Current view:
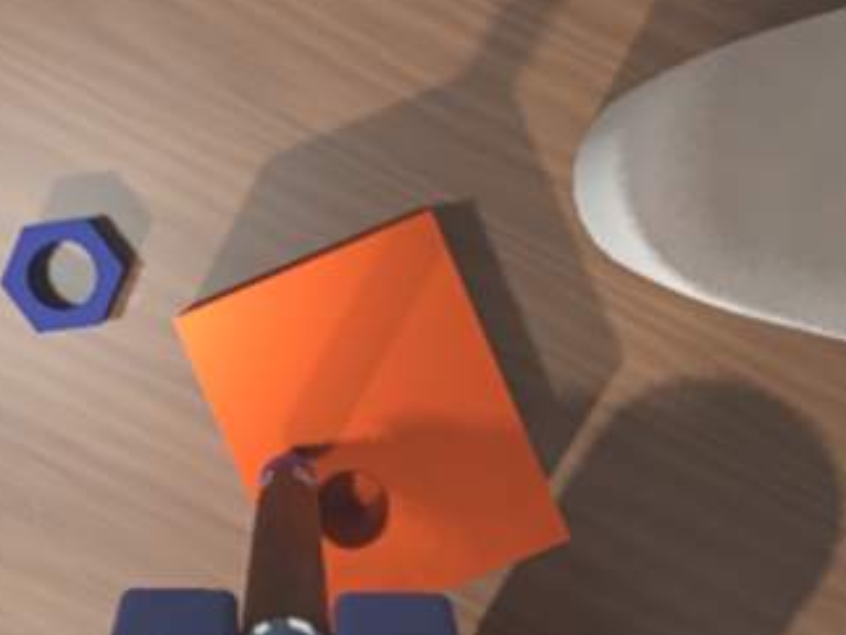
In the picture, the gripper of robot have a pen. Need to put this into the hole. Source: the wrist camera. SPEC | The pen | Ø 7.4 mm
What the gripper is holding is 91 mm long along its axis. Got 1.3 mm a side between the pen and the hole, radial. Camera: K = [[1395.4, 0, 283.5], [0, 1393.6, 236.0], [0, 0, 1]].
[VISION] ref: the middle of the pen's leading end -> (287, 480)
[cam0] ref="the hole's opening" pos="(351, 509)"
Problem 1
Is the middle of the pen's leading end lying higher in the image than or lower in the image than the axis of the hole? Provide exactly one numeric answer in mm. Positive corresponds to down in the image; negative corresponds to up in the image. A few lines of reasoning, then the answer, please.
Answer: Leading end at (287, 480), hole at (351, 509)
Gap along the axis ≈ 5.4 mm
Pushed straight in, it lands at (288, 472)
Its miss has a component of 37.0 px up in the image
Scale that way ≈ 7.39 px/mm
Offset = 37.0 / 7.39 = 5.0 mm
=> -5.0
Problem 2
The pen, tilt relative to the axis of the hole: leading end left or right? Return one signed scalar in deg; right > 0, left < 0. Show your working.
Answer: Leading end at (287, 480)
50 mm back along its center line: (286, 574)
If it were straight, that would be at (275, 590)
The difference has a component of 10.8 px right
At about 10.58 px/mm, that's 10.8 / 10.58 = 1.0 mm
Its rear end leans asin(1.0 / 50) = 1° that way, so its leading end points left
=> -1
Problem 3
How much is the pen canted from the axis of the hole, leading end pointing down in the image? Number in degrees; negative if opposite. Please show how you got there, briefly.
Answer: Leading end at (287, 480)
50 mm back along its center line: (286, 574)
If it were straight, that would be at (275, 590)
The difference has a component of 16.4 px up in the image
At about 10.47 px/mm, that's 16.4 / 10.47 = 1.6 mm
Its rear end leans asin(1.6 / 50) = 2° that way, so its leading end points down in the image
=> 2
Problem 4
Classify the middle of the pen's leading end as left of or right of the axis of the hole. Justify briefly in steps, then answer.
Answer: Leading end at (287, 480), hole at (351, 509)
Gap along the axis ≈ 5.4 mm
Pushed straight in, it lands at (288, 472)
Its miss has a component of 62.4 px left
Scale that way ≈ 7.45 px/mm
Offset = 62.4 / 7.45 = 8.4 mm
=> left
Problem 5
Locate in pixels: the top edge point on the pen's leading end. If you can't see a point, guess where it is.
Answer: (287, 460)
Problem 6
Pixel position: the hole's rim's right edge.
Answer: (388, 509)
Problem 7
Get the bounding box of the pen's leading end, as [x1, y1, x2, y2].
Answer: [267, 460, 308, 501]
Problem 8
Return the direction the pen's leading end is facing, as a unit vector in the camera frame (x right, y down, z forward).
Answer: [0.01, 0.00, 1.00]
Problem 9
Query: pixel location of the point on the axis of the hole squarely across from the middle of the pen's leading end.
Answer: (352, 519)
